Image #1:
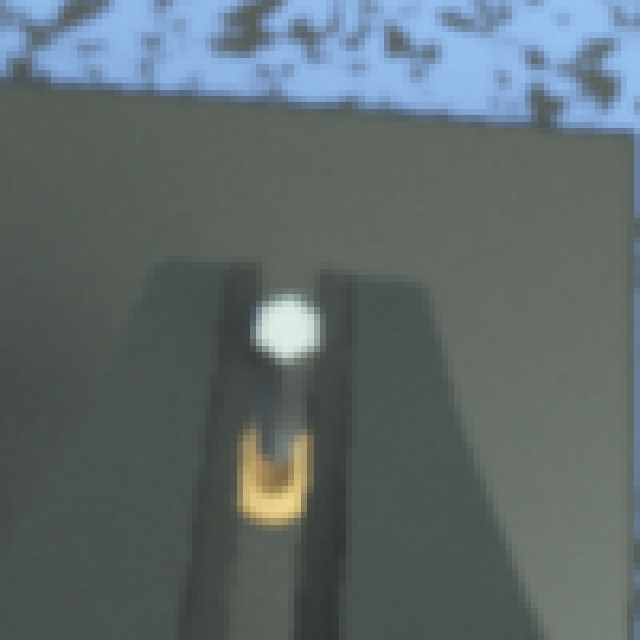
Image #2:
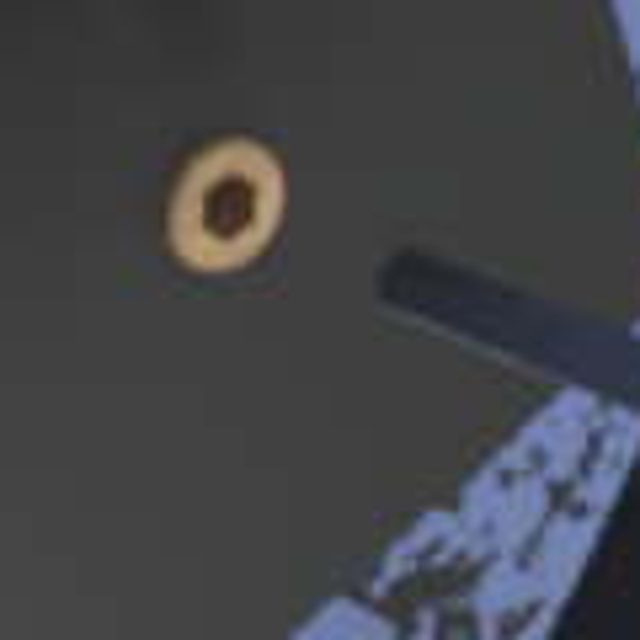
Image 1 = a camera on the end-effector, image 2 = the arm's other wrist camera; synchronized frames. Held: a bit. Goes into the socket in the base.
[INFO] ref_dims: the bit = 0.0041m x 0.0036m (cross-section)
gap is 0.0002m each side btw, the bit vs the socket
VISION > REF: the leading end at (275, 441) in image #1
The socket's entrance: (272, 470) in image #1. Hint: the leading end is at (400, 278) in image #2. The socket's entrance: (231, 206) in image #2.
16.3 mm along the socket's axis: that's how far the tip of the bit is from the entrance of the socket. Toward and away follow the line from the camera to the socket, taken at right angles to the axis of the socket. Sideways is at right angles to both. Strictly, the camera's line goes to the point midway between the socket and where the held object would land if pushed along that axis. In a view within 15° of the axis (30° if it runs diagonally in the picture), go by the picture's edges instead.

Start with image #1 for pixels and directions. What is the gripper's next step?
It's lined up and straight, so guide it straight in.
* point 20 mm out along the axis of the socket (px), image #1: (274, 431)
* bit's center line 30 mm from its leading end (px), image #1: (283, 360)
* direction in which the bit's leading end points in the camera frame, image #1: [-0.01, 0.41, 0.91]
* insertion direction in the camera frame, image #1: [0.00, 0.41, 0.91]
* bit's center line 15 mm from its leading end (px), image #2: (584, 353)
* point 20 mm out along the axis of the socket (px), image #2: (444, 292)
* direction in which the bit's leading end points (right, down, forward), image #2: [-0.76, -0.18, 0.63]
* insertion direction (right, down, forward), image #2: [-0.76, -0.18, 0.63]
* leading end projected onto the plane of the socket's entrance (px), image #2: (229, 209)
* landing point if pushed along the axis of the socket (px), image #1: (273, 472)

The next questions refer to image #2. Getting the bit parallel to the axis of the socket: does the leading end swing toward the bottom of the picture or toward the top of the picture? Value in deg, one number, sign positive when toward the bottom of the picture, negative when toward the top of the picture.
0.1
